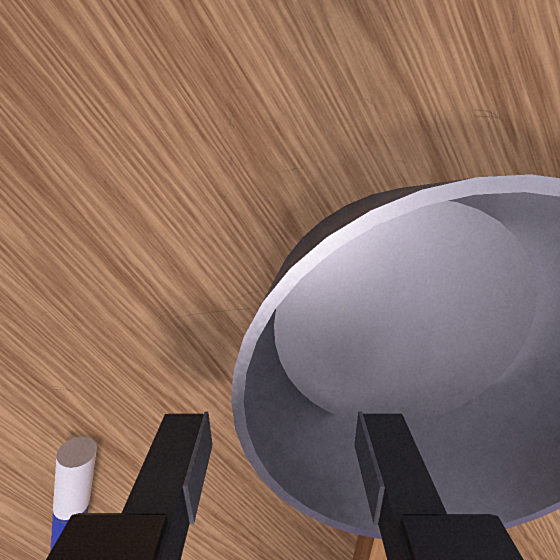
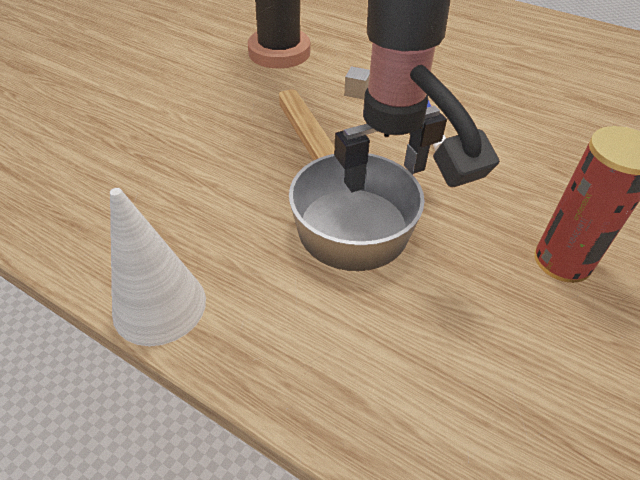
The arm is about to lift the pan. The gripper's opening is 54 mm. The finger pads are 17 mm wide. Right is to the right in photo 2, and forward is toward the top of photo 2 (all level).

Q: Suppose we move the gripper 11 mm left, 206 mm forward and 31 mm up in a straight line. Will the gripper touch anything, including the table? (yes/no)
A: yes
